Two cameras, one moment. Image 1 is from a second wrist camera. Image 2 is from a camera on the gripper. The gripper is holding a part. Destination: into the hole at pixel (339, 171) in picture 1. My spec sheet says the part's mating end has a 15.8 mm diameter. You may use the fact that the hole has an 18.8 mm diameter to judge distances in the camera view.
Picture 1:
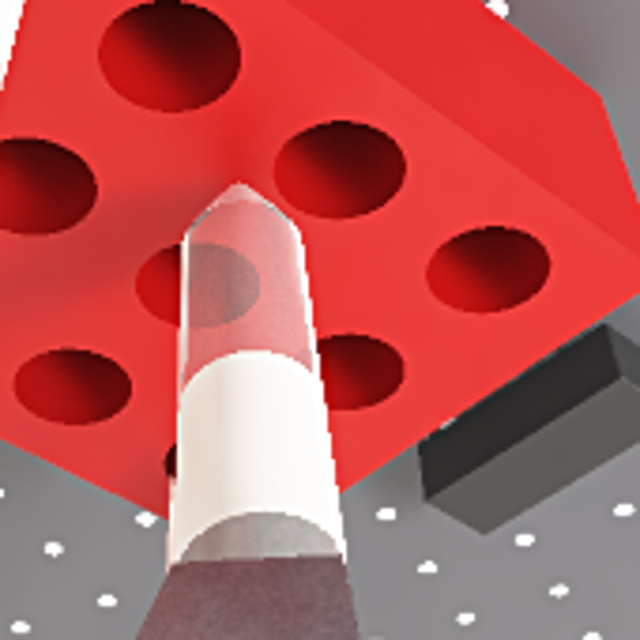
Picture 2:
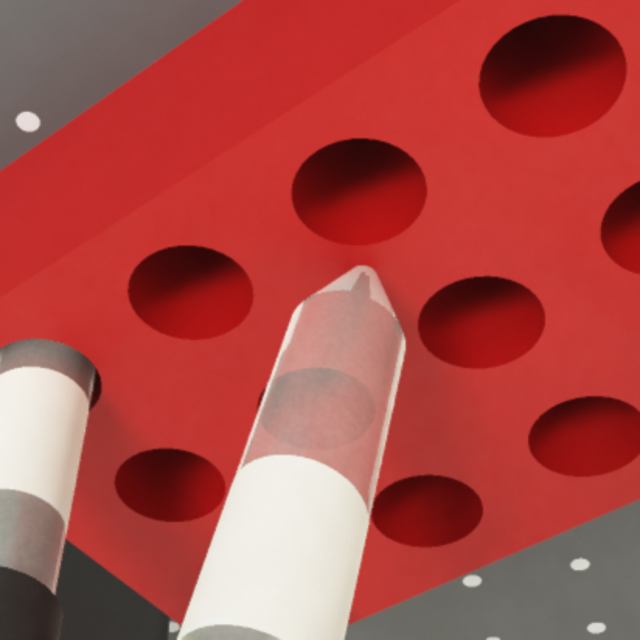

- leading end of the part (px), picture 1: (238, 195)
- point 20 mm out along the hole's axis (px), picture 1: (348, 282)
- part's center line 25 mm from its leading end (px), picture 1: (245, 303)
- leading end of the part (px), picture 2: (364, 276)
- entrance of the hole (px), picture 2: (358, 193)
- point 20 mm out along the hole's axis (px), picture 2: (367, 292)
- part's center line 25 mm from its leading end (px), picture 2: (331, 392)
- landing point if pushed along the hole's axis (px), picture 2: (363, 273)
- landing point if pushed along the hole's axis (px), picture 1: (238, 192)
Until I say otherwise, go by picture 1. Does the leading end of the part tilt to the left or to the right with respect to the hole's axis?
left
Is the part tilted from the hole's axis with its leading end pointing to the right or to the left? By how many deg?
2.9 degrees left
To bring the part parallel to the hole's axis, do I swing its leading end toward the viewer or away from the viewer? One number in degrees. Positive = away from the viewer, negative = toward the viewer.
-13.4
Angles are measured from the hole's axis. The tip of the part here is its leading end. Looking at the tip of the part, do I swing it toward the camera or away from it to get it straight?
Toward
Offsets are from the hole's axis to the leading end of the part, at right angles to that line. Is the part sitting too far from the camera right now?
Yes
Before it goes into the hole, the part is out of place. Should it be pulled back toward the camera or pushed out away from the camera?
Pulled back
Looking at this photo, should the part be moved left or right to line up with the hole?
It should be moved right.
